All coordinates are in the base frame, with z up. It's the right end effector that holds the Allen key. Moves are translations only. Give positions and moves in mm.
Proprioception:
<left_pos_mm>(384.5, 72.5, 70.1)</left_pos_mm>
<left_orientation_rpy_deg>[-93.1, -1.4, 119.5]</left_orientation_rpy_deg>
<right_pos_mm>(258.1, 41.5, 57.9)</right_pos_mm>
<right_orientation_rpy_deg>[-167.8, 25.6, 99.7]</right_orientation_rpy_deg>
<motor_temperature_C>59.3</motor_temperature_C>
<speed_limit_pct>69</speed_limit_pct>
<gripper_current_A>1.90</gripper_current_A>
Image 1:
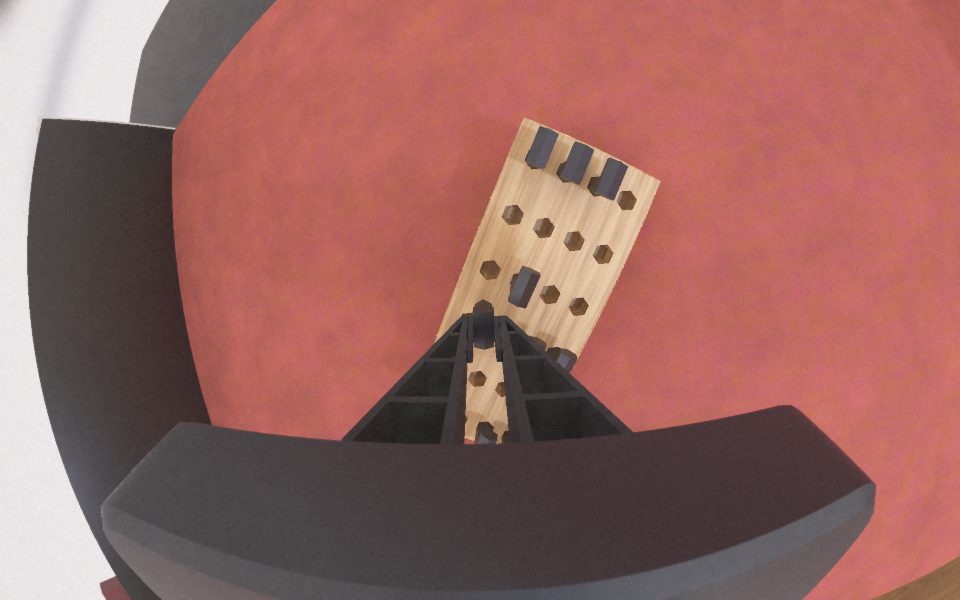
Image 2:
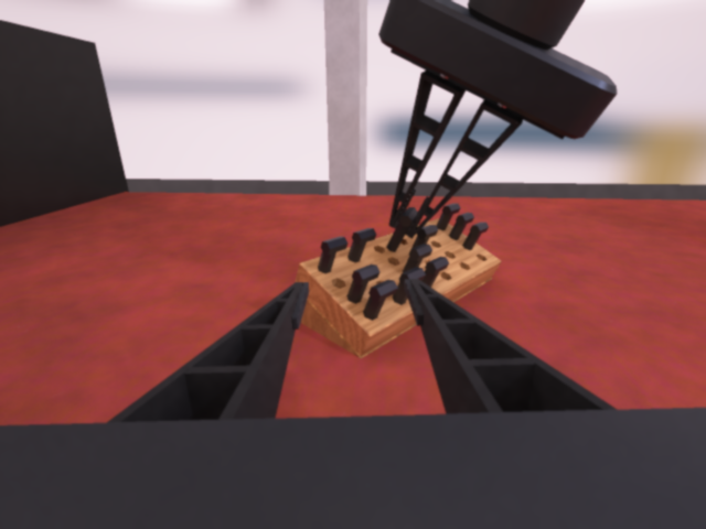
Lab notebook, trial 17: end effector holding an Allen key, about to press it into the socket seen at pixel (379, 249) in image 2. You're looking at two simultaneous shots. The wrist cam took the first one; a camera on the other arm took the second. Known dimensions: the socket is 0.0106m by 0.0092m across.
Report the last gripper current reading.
1.90 A
